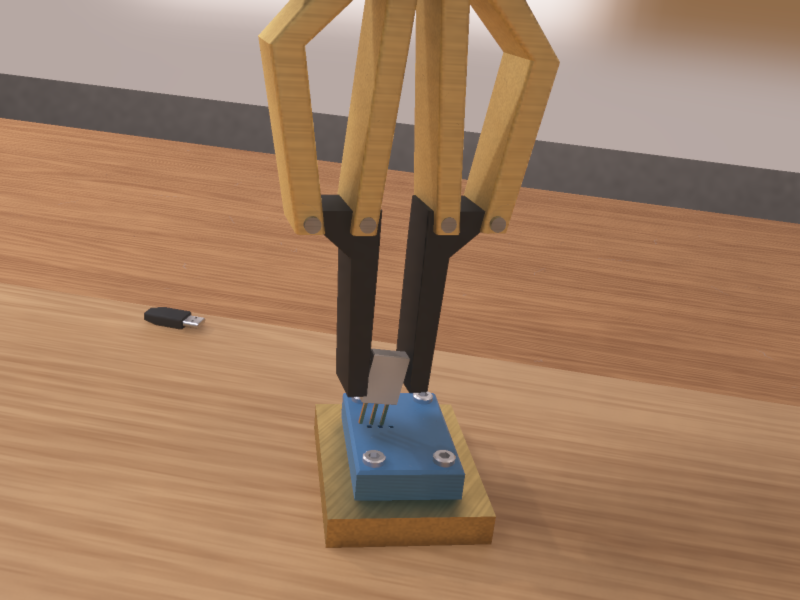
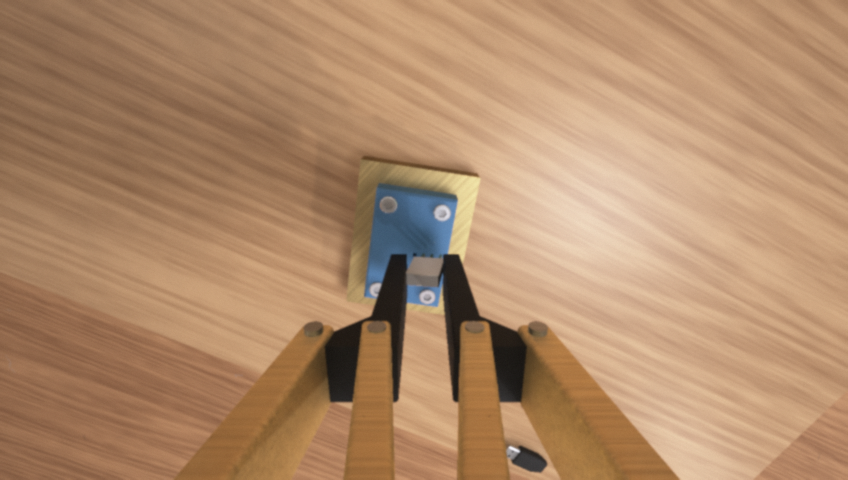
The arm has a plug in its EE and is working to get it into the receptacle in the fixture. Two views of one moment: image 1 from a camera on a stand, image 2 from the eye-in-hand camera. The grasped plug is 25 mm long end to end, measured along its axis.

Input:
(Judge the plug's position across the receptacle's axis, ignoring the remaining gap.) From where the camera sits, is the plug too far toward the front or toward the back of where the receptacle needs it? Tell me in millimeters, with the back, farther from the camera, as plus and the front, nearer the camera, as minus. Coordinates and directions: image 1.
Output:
-2.4 mm
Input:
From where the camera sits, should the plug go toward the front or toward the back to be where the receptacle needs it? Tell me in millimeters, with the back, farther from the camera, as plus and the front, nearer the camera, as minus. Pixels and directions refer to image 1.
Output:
+2.4 mm
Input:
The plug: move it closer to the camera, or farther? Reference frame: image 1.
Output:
Farther
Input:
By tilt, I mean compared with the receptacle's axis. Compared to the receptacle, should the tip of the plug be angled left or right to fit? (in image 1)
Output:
Right.
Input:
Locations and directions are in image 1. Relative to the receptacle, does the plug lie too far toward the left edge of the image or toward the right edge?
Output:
It lies too far toward the left edge.
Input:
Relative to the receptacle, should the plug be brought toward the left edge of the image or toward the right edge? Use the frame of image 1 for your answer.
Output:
It should be brought toward the right edge.
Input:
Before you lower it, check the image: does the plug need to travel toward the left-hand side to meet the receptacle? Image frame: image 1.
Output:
No
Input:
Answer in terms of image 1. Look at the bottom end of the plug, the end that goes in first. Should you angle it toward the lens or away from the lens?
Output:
away
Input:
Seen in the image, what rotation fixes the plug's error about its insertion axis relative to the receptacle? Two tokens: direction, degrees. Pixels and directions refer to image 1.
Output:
clockwise 9
